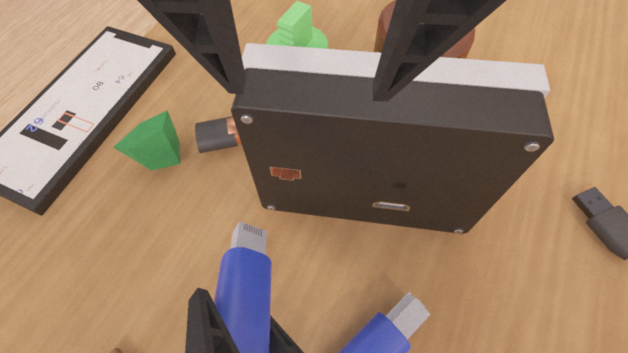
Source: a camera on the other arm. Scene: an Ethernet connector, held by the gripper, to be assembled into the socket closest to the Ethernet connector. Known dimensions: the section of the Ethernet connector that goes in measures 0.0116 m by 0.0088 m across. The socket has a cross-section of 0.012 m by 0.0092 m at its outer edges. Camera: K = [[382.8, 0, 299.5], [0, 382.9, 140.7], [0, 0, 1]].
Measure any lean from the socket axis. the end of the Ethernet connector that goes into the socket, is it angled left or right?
left
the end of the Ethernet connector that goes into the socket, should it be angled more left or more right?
right
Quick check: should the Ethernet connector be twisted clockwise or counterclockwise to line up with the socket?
counterclockwise
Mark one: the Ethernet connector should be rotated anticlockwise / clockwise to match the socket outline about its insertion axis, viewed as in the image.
anticlockwise
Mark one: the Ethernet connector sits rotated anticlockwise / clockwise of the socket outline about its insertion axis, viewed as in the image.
clockwise
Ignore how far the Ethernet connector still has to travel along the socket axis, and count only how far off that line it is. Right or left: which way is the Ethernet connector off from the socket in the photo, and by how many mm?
Left, 9.3 mm
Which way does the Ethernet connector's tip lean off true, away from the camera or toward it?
Away
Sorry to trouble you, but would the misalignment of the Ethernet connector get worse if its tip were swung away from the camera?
Yes
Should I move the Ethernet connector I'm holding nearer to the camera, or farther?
I should move it nearer.
